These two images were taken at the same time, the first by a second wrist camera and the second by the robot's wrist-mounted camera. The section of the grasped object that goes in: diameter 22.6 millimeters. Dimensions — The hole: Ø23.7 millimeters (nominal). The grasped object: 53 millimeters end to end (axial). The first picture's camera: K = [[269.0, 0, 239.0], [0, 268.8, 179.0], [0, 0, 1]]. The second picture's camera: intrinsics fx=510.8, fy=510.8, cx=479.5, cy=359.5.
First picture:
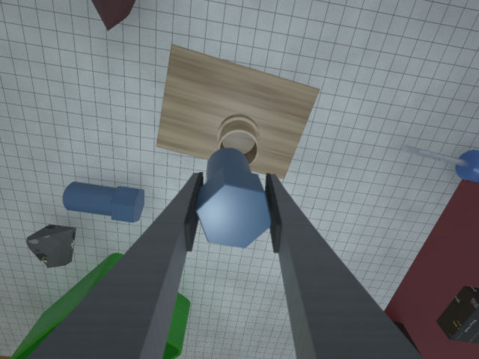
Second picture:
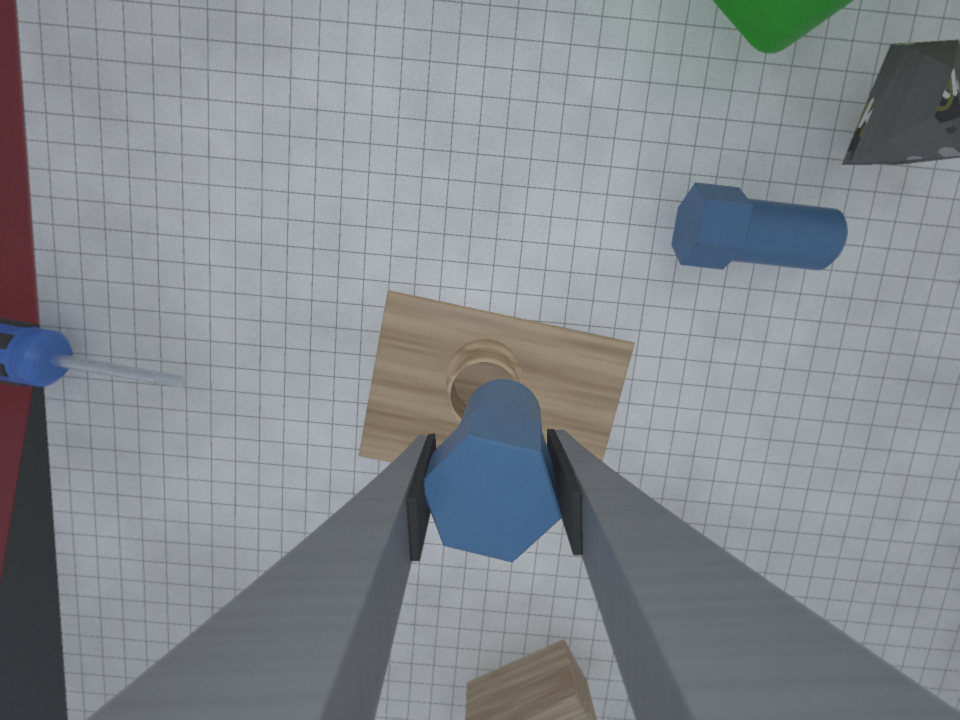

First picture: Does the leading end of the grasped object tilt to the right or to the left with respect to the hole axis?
left
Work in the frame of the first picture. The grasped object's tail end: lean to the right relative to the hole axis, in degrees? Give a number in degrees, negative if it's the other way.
5
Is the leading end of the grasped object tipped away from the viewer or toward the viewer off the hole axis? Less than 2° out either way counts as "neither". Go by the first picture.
away
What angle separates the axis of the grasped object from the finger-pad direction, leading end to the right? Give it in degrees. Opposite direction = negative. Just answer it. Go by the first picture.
-5
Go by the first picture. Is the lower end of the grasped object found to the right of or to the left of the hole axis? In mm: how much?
left, 5.8 mm
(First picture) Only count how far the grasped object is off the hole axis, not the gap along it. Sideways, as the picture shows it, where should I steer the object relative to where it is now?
Further right
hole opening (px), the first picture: (238, 150)
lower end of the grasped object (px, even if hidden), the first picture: (227, 166)
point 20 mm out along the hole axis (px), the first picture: (238, 162)
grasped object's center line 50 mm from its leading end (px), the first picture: (234, 213)
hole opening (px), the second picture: (484, 395)
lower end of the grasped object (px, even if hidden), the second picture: (503, 412)
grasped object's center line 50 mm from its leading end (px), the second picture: (491, 493)
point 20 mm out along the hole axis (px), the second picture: (484, 411)
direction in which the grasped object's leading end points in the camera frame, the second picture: [0.09, -0.24, 0.97]
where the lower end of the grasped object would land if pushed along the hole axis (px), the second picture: (500, 392)
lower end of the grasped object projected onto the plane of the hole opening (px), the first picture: (229, 150)
